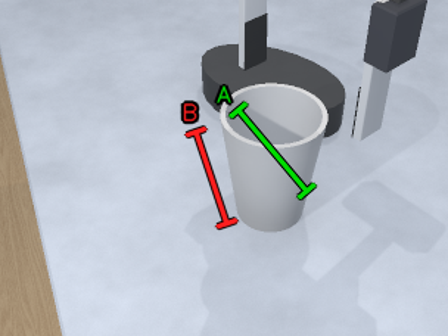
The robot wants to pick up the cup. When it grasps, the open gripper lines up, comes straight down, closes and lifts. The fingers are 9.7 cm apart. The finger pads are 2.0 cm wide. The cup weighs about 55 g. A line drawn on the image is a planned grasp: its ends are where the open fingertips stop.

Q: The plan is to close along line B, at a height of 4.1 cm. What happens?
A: It slips out as the fingers close.
